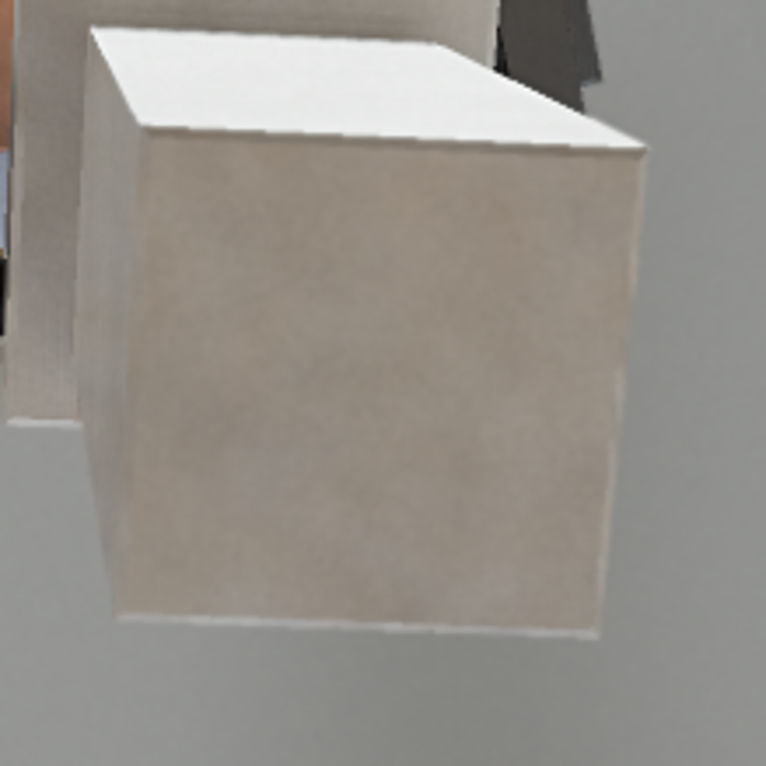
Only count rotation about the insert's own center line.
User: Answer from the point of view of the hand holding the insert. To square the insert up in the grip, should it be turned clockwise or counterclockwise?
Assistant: clockwise
